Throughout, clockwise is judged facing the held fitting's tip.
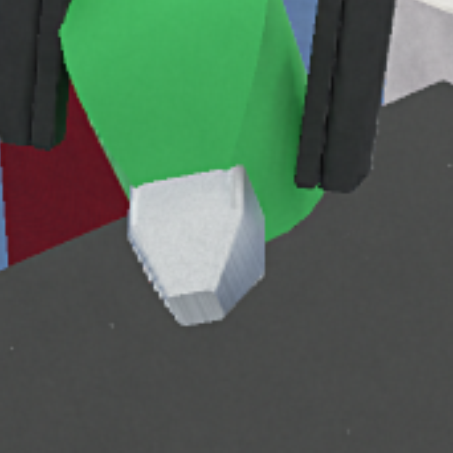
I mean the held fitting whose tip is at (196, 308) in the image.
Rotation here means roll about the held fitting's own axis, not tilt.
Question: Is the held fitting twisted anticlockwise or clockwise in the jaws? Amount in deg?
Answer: 17° anticlockwise
